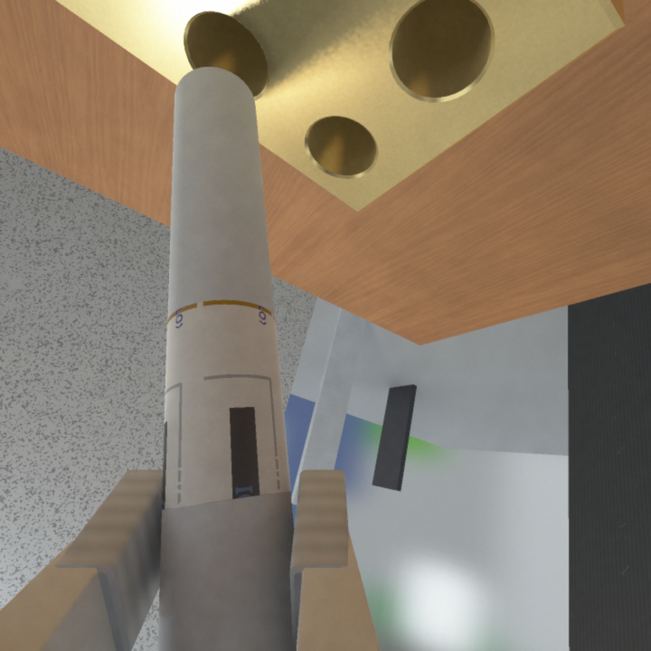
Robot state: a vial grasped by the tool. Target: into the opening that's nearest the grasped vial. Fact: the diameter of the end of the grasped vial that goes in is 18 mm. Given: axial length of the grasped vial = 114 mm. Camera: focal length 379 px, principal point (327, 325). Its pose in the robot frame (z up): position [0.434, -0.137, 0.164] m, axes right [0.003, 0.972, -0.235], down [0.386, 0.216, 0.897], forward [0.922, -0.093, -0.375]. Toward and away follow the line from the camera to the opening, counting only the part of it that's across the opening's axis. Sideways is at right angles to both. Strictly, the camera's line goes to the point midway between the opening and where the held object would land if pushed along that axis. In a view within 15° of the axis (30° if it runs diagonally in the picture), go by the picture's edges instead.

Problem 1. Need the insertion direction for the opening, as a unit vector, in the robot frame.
[0.00, 0.00, -1.00]
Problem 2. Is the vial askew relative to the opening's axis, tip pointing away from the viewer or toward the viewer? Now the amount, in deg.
13 degrees away
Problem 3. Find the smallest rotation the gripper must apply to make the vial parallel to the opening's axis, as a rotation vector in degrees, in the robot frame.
[21, 0, 0]
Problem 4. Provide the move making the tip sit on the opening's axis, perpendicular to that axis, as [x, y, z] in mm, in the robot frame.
[-3.5, 0.2, 0.0]
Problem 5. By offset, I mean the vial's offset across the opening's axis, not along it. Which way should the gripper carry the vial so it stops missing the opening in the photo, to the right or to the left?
It should carry it to the left.
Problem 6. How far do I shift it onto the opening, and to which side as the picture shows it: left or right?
1.9 mm to the left
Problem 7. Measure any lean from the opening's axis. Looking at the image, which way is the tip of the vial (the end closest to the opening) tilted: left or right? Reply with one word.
left
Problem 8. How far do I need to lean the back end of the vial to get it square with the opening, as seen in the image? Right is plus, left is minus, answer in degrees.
-17°
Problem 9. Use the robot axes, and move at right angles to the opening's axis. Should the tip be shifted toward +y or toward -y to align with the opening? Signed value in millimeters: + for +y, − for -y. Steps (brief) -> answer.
Move to the right ≈ -1.9 mm, along [0.60, 0.80, 0.00]
Move away from the viewer ≈ -2.9 mm, along [0.80, -0.60, 0.00]
y: -1.9 × 0.8 + -2.9 × -0.6 = 0.2 mm
=> 0.2
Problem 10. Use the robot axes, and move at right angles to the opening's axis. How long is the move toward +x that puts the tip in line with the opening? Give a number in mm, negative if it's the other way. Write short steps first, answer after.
Move to the right ≈ -1.9 mm, along [0.60, 0.80, 0.00]
Move away from the viewer ≈ -2.9 mm, along [0.80, -0.60, 0.00]
x: -1.9 × 0.6 + -2.9 × 0.8 = -3.5 mm
=> -3.5
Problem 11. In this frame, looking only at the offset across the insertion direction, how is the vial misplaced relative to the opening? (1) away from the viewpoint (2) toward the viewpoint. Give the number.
1
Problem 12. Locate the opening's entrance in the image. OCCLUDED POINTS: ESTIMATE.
(227, 61)
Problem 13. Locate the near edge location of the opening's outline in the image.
(244, 28)
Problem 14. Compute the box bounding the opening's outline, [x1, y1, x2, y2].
[186, 14, 267, 100]
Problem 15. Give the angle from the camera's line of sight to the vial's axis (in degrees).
36
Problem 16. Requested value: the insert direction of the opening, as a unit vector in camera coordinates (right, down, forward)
[0.24, -0.90, 0.37]
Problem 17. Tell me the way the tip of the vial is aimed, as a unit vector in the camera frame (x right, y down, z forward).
[-0.14, -0.91, 0.39]
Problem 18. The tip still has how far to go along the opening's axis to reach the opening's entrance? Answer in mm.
9.7 mm
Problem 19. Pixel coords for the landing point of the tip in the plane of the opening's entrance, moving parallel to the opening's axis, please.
(230, 76)
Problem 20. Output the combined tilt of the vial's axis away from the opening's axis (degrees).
21
